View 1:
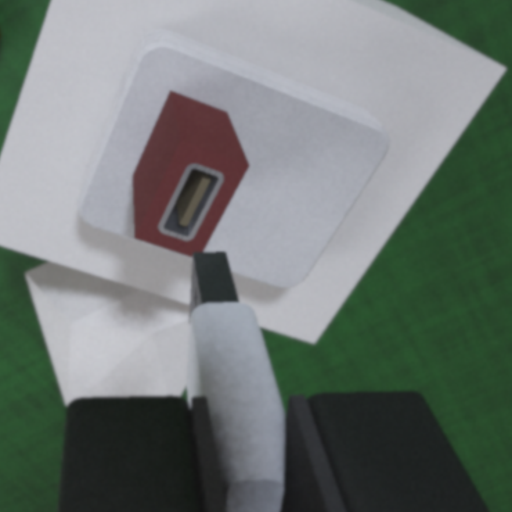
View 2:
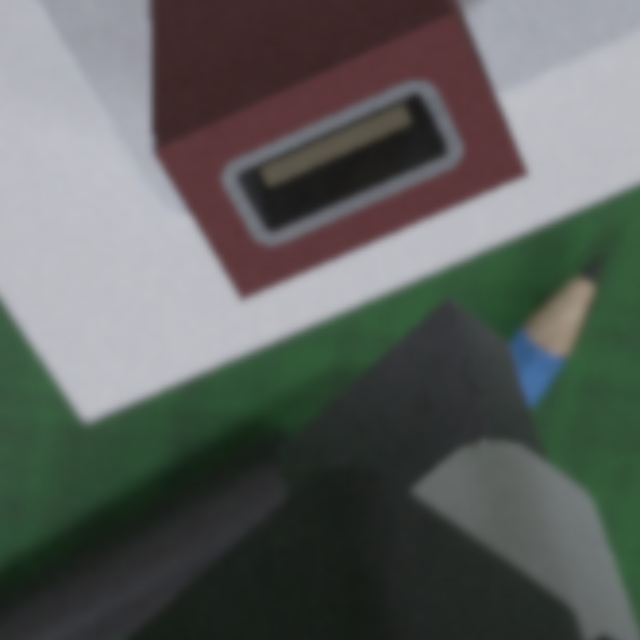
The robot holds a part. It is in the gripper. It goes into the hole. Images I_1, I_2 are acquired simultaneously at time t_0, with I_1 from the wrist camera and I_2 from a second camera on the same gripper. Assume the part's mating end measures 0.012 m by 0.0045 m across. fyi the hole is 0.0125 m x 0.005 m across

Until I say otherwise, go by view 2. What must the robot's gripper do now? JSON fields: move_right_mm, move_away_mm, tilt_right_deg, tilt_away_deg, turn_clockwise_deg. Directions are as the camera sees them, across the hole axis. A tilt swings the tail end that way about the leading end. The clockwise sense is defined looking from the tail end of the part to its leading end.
{"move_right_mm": 0.0, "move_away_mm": 0.0, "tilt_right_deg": 0, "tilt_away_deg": 0, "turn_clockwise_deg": 22}
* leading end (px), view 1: [207, 287]
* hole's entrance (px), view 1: [190, 203]
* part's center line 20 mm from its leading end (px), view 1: [229, 400]
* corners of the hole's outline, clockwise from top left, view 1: [192, 167], [219, 177], [188, 237], [162, 228]
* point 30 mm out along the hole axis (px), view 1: [213, 320]
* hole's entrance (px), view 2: [342, 163]
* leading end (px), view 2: [392, 395]
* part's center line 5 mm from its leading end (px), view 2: [406, 460]
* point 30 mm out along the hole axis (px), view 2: [411, 485]
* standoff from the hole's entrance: 23 mm
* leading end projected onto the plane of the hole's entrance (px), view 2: [342, 164]
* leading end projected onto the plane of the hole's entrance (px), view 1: [190, 203]
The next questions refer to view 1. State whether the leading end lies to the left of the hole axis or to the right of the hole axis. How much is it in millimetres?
0 mm
